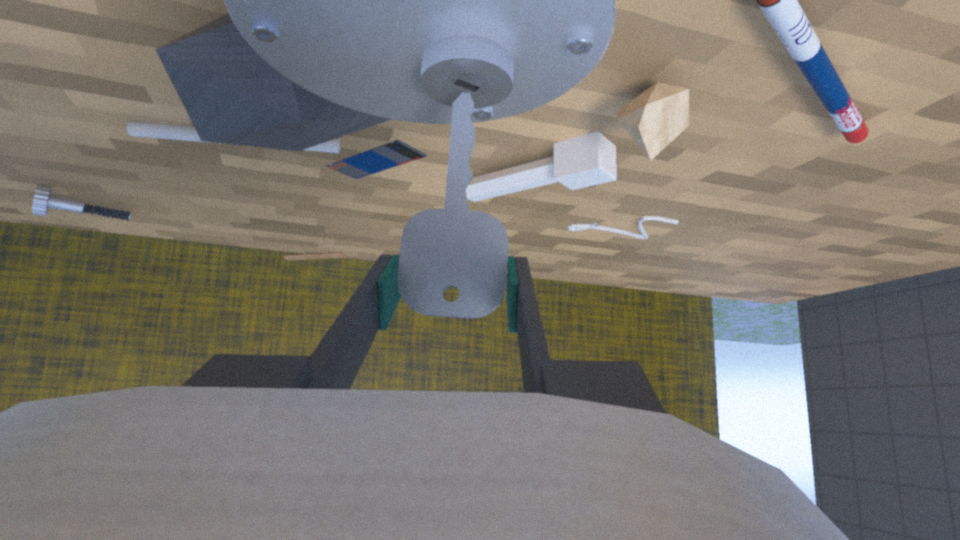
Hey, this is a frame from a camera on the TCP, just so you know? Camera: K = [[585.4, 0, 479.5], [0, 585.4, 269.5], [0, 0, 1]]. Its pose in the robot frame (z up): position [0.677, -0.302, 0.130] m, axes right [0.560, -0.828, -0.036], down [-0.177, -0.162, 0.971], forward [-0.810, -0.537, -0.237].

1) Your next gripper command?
Tilt the grasped key's back end 2° toward the viewer, pivoting on its tip. Roll it 35° clockwise, as seen from its back end. Move the grasped key 1.3 mm away from the viewer. Then push it straight in.
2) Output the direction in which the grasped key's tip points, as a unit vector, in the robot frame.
[0.05, 0.00, -1.00]
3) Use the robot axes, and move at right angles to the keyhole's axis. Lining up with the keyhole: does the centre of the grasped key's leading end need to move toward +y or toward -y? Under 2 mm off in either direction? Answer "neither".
neither
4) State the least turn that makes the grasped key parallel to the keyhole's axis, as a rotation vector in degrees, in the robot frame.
[0, 3, 0]
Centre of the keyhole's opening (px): (466, 85)
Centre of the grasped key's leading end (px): (466, 95)
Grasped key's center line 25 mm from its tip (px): (459, 187)
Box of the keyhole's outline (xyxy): [452, 78, 480, 91]
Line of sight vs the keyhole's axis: 59°
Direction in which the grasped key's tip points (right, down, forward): [0.06, -0.98, 0.20]
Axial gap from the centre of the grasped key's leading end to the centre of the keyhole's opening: 3.6 mm
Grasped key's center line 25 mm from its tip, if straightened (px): (461, 186)
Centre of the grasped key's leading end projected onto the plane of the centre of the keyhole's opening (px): (466, 82)
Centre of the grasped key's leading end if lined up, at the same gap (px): (466, 97)
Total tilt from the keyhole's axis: 3°
